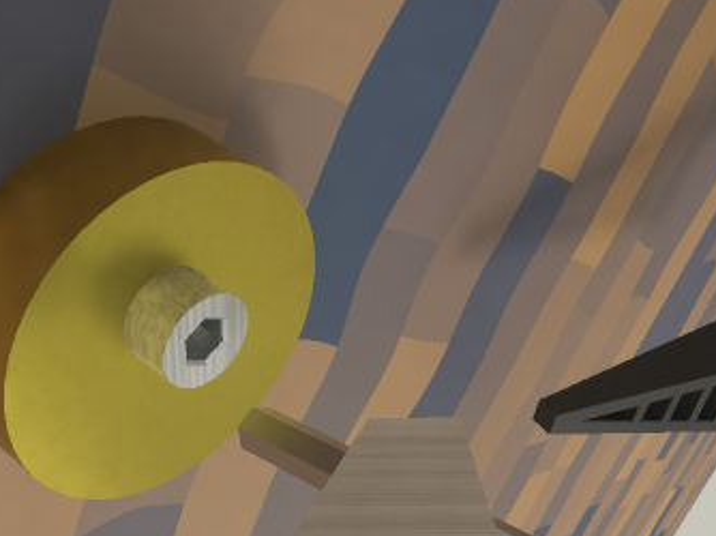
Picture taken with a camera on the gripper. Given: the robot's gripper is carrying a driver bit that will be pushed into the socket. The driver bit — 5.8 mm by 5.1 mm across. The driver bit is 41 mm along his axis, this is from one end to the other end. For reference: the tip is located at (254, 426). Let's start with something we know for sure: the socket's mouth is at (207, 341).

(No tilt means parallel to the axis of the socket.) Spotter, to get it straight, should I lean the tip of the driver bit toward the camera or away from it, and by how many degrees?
Toward the camera, 12°
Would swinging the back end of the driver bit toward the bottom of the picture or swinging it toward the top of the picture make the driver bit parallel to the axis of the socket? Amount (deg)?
down, 7°
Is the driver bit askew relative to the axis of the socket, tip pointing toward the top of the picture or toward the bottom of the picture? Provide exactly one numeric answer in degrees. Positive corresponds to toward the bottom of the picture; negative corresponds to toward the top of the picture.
7
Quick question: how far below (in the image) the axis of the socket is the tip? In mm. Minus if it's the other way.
4.8
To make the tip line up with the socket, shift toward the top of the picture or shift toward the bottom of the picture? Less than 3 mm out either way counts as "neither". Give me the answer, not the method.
up
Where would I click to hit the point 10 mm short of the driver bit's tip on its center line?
(313, 457)
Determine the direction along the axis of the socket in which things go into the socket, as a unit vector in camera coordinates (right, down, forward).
[-0.78, -0.52, 0.35]
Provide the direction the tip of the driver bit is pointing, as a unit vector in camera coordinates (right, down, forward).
[-0.78, -0.34, 0.52]
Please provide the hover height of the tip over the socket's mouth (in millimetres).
11.4 mm
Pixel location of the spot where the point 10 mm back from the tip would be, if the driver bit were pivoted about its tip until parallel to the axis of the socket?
(315, 472)
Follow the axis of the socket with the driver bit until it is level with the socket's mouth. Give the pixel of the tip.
(188, 378)
